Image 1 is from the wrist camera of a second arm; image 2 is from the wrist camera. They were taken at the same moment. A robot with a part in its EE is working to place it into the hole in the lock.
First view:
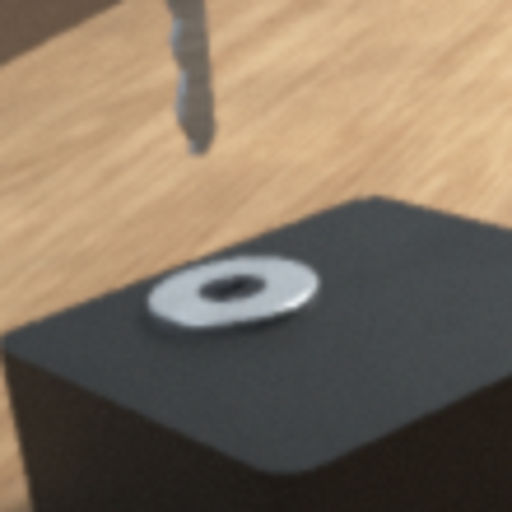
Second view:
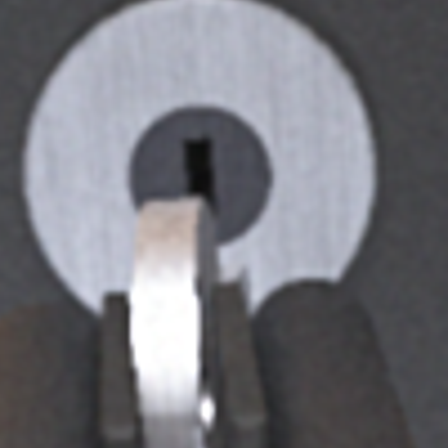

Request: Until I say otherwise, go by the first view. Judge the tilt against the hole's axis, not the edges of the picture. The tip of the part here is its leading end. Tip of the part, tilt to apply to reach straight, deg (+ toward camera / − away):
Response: -7°
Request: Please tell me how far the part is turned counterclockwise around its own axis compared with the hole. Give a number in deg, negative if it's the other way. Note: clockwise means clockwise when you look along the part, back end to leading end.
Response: 0
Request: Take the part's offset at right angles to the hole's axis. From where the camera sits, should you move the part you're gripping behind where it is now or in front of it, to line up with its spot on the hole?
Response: Behind
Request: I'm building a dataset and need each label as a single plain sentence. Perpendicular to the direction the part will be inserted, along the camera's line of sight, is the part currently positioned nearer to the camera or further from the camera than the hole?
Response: It is positioned nearer to the camera.
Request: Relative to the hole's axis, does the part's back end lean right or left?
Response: right
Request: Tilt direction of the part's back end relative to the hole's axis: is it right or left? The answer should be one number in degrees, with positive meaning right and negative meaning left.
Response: +4
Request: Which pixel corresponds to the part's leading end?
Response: (198, 155)
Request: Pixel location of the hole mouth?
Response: (232, 288)
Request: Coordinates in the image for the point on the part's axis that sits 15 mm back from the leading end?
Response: (190, 66)
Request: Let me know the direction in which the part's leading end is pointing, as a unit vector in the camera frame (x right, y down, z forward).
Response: [0.07, 0.95, 0.30]
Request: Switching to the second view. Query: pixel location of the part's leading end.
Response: (236, 303)
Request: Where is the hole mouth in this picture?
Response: (200, 178)
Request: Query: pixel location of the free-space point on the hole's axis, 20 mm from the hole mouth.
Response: (197, 225)
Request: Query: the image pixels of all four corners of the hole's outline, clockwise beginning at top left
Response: (181, 139), (211, 136), (217, 216), (188, 218)
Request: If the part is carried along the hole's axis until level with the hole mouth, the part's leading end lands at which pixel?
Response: (234, 231)
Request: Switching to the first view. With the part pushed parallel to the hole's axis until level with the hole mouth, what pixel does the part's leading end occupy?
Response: (219, 300)
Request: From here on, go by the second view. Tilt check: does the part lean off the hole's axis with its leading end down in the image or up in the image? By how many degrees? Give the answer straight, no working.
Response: 7° down
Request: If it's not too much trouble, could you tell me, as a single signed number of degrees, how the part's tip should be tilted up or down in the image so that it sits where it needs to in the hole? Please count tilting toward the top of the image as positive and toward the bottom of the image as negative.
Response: +7°
